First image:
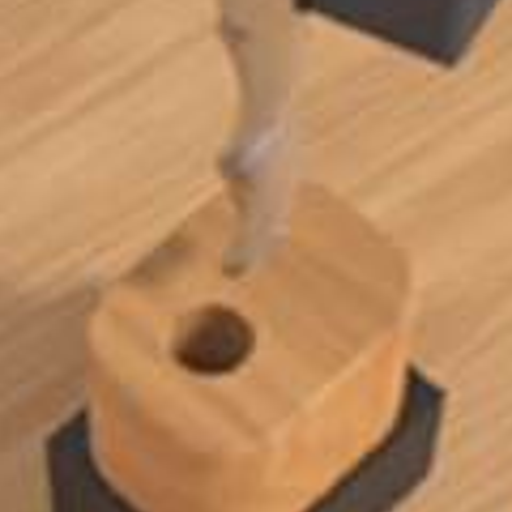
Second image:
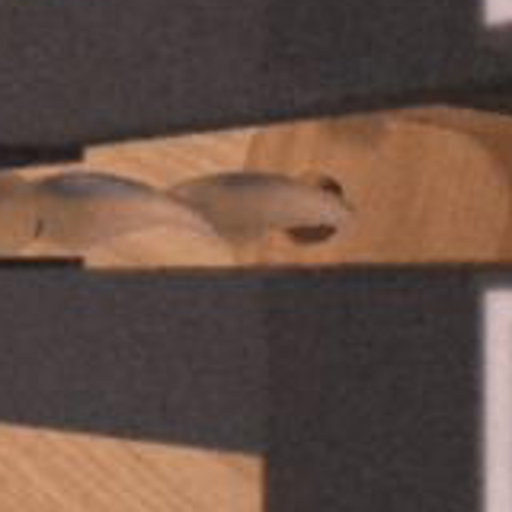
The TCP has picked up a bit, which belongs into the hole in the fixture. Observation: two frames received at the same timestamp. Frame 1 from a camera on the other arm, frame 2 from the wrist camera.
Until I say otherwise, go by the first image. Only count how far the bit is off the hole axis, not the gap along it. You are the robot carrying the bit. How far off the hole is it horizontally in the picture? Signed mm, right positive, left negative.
+3.7 mm
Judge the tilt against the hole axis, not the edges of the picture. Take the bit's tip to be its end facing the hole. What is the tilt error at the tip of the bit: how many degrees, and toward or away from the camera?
3° away from the camera
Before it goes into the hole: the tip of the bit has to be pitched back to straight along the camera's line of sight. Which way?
Toward the lens
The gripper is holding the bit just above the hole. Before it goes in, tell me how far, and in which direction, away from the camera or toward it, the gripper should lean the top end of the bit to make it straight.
3 degrees, away from the camera
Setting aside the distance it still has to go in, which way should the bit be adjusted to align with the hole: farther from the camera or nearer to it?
Nearer
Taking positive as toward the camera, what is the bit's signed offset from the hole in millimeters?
-6.1 mm
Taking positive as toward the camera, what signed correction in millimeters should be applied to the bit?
+6.1 mm
